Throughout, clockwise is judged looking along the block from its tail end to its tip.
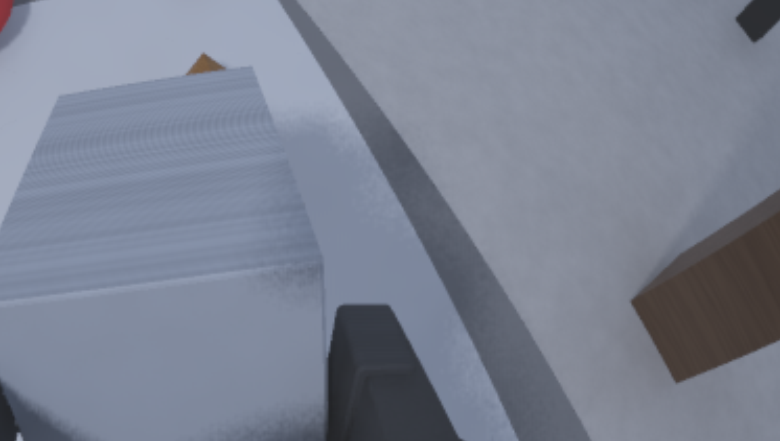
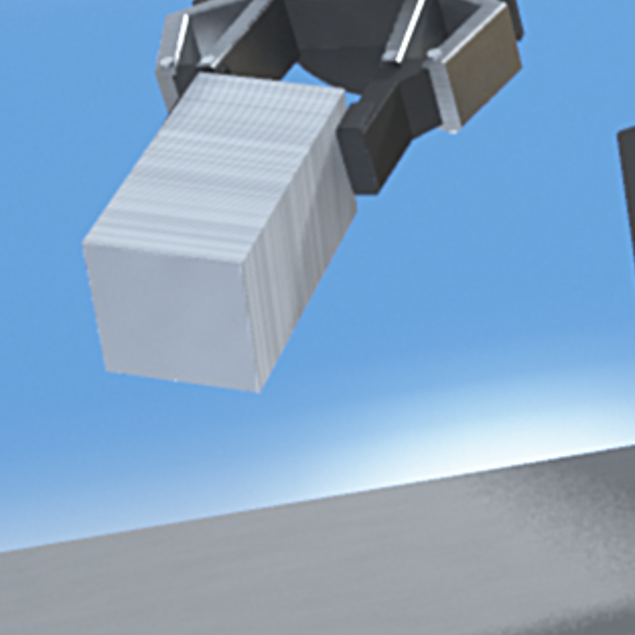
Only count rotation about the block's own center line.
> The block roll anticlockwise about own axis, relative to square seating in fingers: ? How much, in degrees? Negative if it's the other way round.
9

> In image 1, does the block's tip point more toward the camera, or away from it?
away

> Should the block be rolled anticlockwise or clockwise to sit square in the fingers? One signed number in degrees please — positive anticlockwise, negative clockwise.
-9
